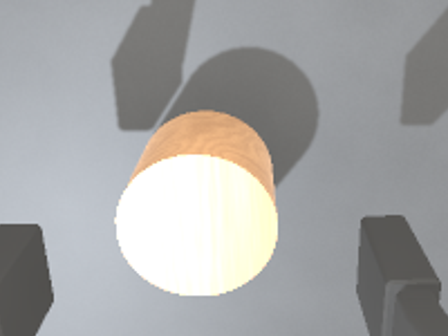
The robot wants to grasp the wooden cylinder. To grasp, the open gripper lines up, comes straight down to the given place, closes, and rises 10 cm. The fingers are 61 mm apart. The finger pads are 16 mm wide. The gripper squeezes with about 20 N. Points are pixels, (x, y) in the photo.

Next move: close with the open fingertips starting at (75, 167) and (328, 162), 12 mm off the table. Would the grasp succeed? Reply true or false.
true
